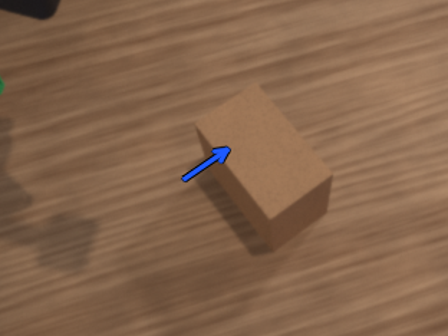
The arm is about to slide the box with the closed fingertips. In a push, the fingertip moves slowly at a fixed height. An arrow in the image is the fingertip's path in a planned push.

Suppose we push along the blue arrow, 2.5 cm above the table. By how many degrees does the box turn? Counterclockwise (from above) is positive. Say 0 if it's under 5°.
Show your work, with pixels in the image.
The push goes from (184, 178) to (227, 149).
In the image, it goes mostly right.
The center of mass is at (264, 171). Projected to the push's height, it's at (265, 178).
The push's line passes above the center of mass.
Pushing right, above the center of mass, turns it clockwise.
Answer: -17
